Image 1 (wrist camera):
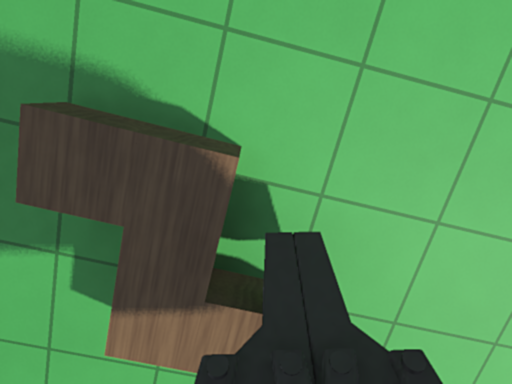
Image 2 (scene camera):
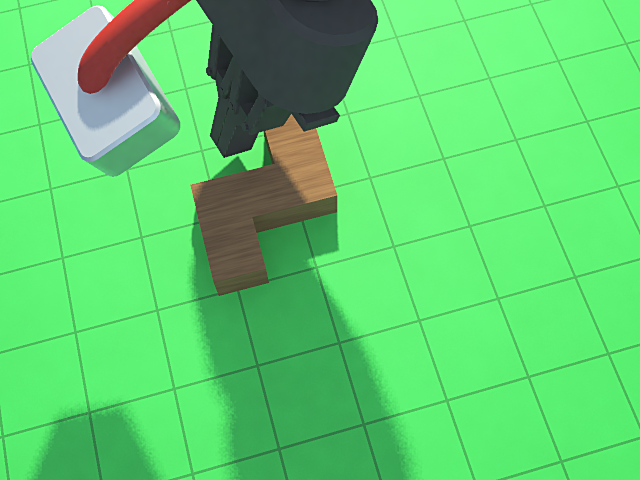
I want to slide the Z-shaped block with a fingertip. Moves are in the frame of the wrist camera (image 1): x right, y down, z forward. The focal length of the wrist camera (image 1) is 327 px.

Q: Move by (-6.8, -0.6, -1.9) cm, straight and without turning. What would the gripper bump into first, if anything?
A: The Z-shaped block

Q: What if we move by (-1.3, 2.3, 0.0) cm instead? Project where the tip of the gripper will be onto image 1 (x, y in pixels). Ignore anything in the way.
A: (252, 322)

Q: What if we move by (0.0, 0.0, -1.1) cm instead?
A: (295, 260)

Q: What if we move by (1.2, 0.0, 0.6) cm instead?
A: (324, 249)

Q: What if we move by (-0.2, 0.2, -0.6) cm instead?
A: (287, 262)

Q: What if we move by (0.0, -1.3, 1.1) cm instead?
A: (288, 211)
